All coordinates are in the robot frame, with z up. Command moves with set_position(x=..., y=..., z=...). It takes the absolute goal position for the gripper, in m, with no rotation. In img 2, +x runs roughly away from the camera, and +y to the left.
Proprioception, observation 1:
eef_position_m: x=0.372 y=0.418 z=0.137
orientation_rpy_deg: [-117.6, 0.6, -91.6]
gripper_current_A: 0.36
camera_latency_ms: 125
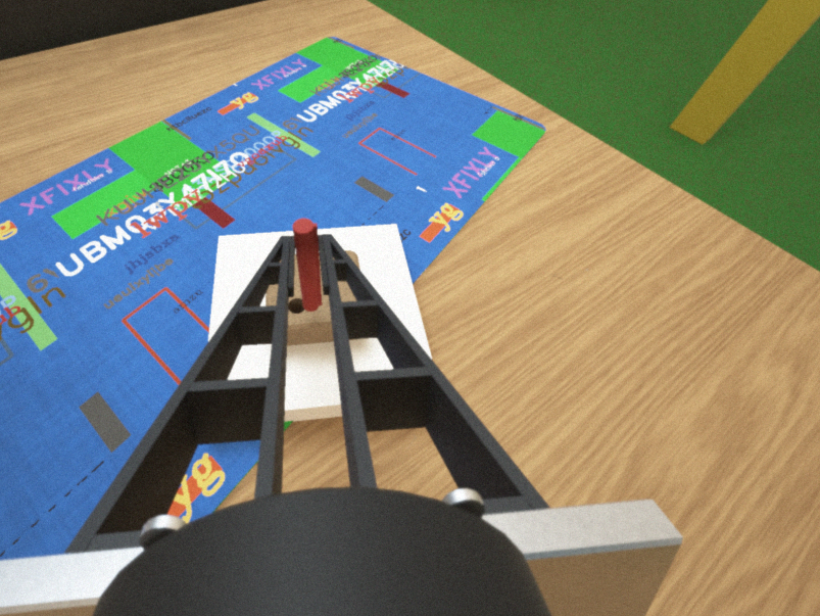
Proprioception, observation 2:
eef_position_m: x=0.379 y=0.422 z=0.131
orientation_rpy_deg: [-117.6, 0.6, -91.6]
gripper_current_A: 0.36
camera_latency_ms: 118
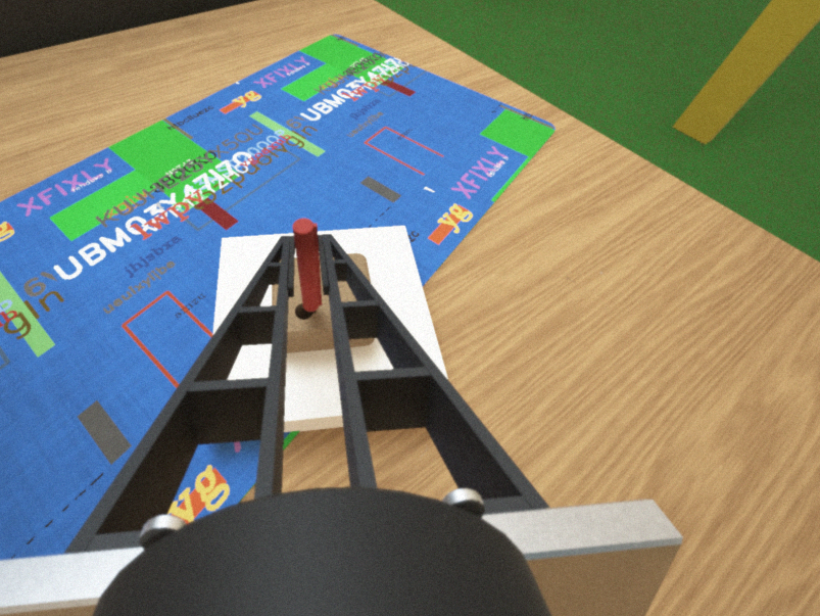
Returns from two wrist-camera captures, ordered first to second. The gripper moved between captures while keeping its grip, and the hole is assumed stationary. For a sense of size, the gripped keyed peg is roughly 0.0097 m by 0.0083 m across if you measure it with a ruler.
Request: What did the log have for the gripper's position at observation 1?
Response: x=0.372 y=0.418 z=0.137
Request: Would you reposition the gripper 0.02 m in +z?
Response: set_position(x=0.379, y=0.422, z=0.151)
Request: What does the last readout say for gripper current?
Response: 0.36 A
